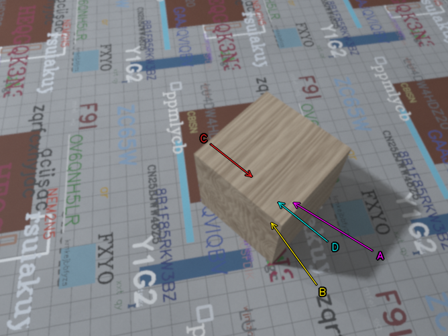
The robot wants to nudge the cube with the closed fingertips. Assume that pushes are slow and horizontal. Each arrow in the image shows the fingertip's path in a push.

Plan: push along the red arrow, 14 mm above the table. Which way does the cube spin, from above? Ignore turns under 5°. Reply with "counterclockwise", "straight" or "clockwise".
straight
